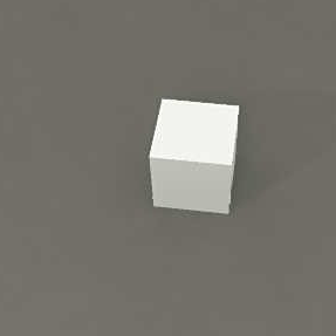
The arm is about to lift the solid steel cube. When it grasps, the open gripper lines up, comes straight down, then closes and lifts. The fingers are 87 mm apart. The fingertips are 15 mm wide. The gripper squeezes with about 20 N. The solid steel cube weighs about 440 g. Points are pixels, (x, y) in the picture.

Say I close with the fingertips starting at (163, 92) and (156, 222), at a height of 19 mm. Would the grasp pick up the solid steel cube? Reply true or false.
true
